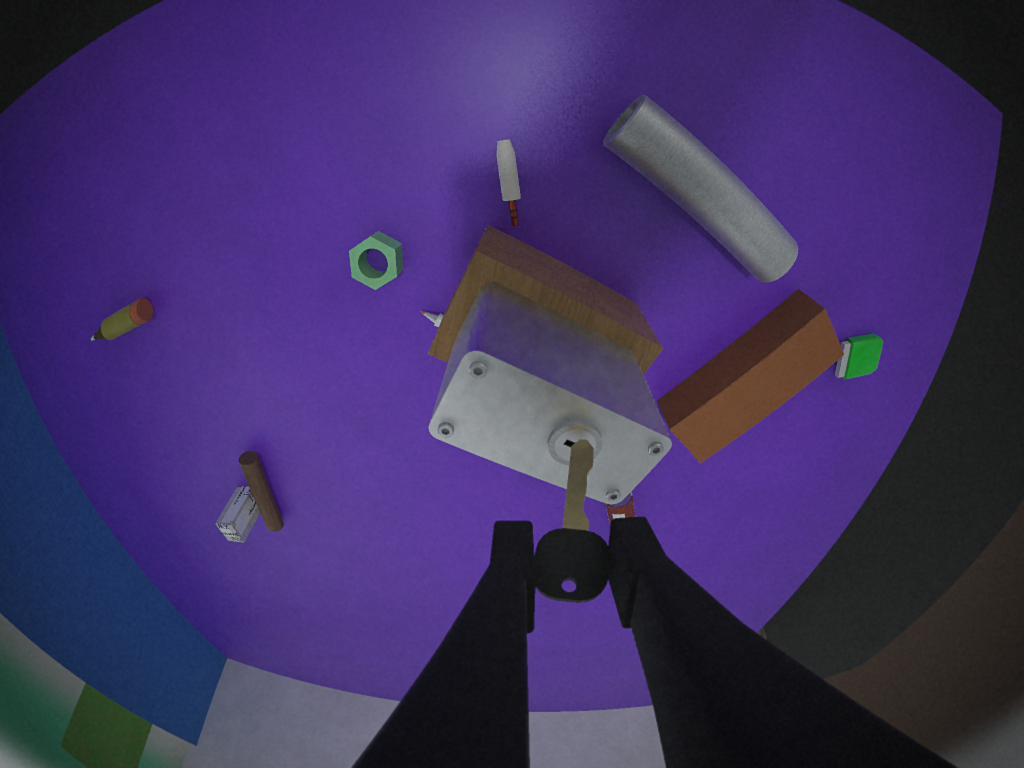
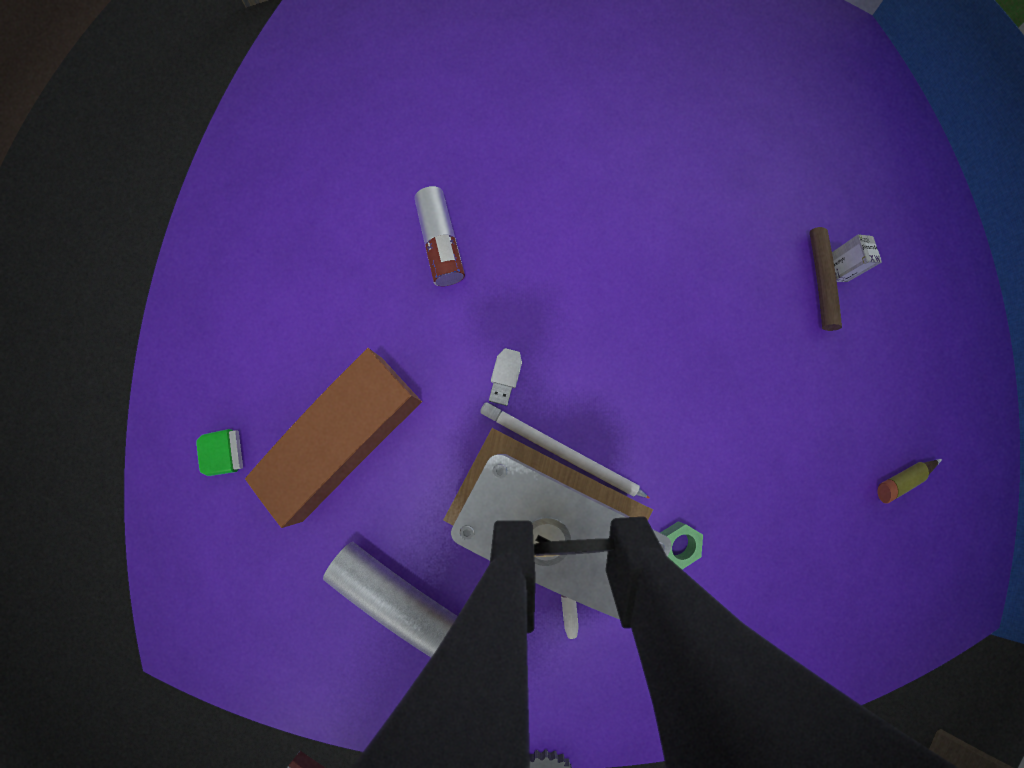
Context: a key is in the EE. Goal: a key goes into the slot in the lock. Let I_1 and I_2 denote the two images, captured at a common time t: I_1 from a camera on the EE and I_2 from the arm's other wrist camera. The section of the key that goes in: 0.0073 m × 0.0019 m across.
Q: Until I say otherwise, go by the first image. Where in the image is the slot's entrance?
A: (575, 445)
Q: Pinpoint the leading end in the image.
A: (583, 441)
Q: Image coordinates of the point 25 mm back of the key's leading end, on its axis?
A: (577, 513)
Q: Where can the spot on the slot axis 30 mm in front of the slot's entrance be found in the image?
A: (584, 517)
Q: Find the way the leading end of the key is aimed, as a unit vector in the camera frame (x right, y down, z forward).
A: [0.16, -0.74, 0.65]
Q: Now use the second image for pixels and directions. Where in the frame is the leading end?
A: (540, 554)
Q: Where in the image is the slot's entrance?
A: (546, 542)
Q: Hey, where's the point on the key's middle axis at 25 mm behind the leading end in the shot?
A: (558, 550)
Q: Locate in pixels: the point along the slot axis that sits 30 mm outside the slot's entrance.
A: (554, 563)
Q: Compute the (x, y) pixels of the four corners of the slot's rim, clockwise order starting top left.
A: (538, 534), (557, 544), (554, 550), (534, 540)
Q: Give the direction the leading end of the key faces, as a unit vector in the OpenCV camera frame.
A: [-0.14, 0.42, 0.90]
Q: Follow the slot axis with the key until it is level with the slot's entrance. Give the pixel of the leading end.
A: (540, 552)
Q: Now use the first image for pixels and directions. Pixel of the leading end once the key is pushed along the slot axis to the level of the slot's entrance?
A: (582, 436)
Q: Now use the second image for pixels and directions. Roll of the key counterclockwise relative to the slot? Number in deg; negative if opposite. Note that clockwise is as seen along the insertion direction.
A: 28
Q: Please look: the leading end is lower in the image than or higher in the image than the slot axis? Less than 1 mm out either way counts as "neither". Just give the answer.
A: Lower
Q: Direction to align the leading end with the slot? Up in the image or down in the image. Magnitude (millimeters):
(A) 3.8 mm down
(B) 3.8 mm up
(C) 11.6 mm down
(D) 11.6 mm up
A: B
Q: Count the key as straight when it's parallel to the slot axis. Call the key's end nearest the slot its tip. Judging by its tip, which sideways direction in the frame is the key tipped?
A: Left
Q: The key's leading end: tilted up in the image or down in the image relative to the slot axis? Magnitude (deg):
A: 16° down
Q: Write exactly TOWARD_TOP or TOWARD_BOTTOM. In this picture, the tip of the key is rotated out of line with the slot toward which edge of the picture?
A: TOWARD_BOTTOM
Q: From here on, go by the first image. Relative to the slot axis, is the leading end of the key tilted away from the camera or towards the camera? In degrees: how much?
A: 14° towards
